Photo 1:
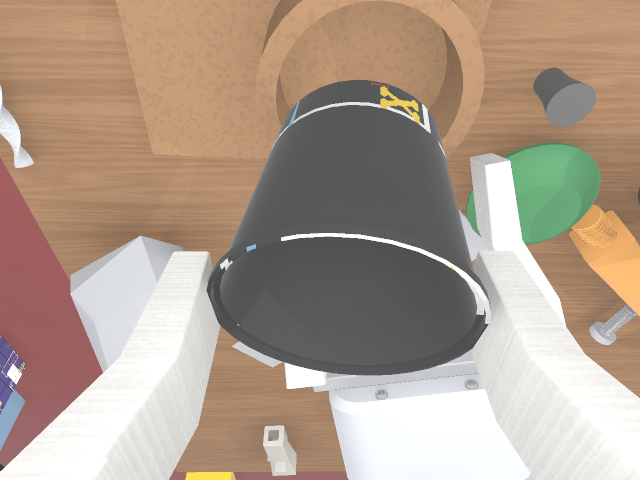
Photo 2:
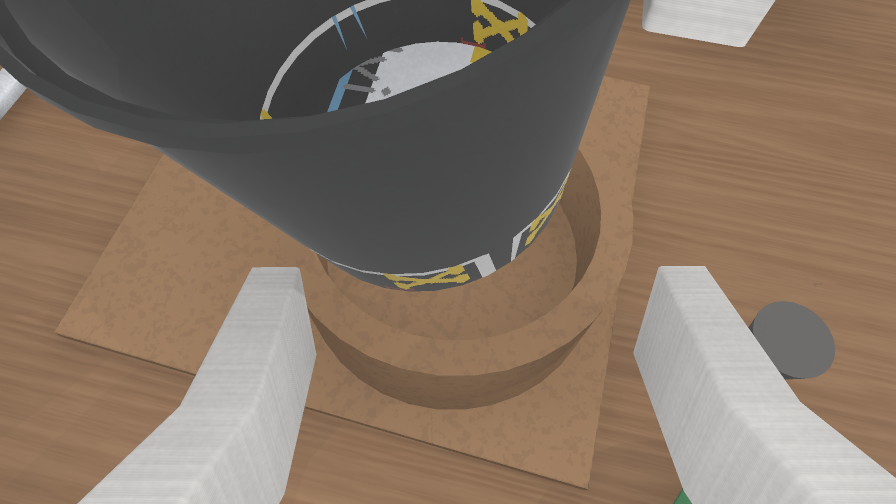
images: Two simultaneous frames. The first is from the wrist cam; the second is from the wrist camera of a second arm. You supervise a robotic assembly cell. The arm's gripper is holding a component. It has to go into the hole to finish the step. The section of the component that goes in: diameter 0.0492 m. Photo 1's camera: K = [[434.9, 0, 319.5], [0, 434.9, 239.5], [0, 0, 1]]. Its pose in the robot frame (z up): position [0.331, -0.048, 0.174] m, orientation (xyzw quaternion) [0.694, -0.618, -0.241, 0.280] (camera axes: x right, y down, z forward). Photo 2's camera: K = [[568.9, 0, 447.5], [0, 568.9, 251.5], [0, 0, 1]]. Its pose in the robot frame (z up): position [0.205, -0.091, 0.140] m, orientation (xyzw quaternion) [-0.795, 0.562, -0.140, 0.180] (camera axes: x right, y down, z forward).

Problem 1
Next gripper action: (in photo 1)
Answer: Tilt the component's back end 9° right and 6° to the near side, pivoting on its leading end. Shift the component 5.9 mm right. Then guide it straight in.
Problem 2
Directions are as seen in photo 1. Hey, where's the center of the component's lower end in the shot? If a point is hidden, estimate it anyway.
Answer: [358, 152]
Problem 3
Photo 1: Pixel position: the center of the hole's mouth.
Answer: [368, 102]
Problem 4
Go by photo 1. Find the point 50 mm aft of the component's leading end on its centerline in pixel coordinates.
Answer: [346, 290]
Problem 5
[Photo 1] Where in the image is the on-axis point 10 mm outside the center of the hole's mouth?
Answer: [371, 117]
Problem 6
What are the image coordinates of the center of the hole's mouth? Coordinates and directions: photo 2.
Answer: [455, 199]
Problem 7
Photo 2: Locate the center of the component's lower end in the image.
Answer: [425, 156]
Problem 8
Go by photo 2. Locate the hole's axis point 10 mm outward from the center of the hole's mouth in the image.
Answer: [456, 173]
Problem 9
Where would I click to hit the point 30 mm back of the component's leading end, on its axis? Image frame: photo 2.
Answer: [385, 38]
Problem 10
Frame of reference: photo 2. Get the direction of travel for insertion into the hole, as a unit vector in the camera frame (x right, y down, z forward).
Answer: [-0.02, 0.44, 0.90]
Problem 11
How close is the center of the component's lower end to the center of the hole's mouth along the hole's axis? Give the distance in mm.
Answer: 21.9 mm
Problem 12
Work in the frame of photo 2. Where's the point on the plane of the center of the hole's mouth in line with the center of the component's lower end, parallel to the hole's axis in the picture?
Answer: [427, 218]
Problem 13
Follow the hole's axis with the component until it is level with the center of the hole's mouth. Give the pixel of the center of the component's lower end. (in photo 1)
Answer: [353, 118]
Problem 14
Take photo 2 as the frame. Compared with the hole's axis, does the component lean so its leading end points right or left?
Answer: right
